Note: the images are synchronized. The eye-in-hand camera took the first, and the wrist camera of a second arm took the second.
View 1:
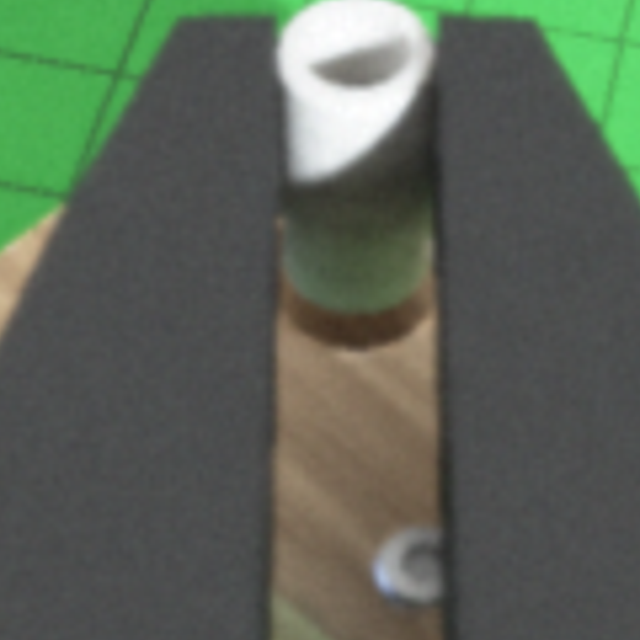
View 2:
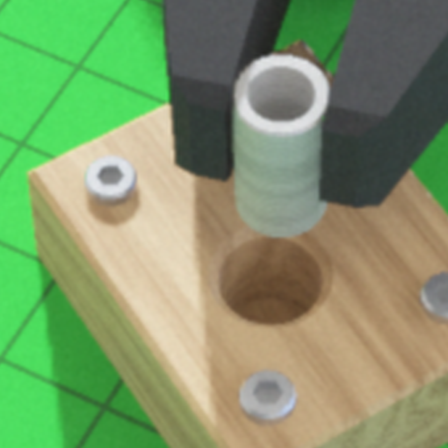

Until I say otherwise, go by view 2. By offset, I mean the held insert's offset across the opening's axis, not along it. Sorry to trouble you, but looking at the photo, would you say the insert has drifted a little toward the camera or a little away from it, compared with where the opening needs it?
away

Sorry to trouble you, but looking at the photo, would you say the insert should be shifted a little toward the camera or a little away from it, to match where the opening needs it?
toward

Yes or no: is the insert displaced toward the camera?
No

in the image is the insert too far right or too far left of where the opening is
too far right

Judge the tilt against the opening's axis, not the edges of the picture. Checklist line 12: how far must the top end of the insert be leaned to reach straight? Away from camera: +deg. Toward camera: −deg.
3.0°

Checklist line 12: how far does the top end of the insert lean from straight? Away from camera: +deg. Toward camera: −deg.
-3.0°
